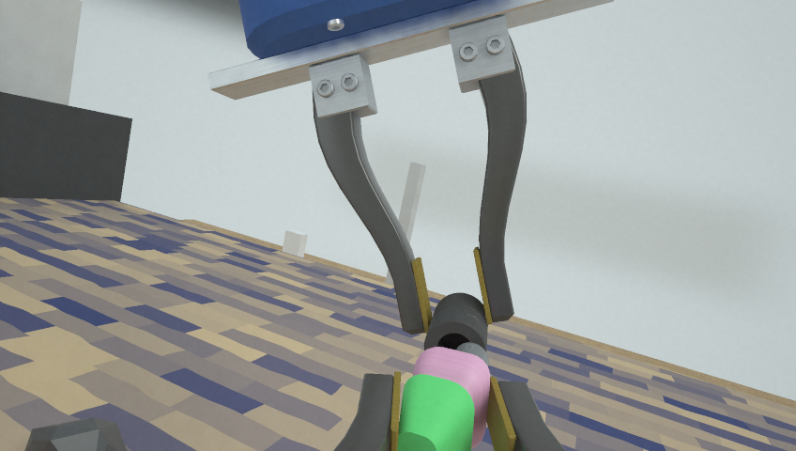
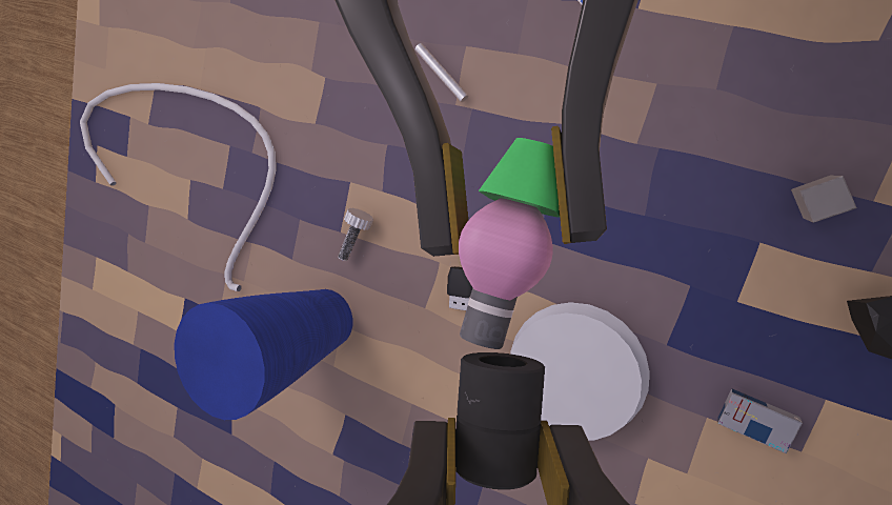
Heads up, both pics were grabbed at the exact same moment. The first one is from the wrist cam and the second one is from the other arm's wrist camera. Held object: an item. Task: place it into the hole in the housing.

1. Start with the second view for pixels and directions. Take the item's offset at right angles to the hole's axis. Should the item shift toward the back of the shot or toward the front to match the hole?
Toward the front
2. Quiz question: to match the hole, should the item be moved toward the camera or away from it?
Toward it
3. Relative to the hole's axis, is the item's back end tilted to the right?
yes
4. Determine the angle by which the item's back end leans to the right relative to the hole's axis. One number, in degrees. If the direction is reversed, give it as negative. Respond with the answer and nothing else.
11.7
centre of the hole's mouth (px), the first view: [454, 349]
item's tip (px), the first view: [472, 357]
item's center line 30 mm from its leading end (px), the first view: [437, 420]
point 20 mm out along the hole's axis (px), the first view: [447, 386]
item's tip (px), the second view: [480, 341]
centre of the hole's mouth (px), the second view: [502, 361]
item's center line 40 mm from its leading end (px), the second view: [532, 161]
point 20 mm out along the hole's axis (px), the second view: [510, 267]
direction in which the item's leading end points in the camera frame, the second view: [-0.27, 0.96, 0.05]
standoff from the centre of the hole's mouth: 3 mm
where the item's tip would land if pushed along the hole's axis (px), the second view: [479, 357]
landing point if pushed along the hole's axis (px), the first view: [472, 352]
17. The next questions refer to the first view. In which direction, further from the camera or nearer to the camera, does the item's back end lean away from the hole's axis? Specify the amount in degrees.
further, 2.7 degrees
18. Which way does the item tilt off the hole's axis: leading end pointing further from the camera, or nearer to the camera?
nearer
